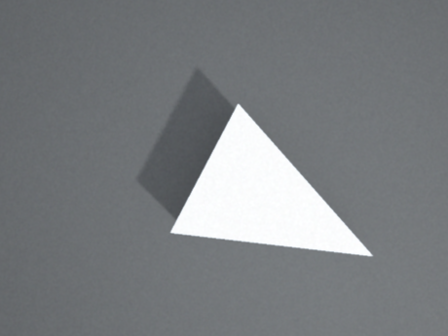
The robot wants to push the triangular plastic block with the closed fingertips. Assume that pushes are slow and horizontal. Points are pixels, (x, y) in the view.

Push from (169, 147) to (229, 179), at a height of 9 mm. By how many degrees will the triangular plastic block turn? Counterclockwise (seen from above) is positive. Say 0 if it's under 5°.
0

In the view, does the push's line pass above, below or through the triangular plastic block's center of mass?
Through it

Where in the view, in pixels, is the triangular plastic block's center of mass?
(258, 194)

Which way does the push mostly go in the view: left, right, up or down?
right
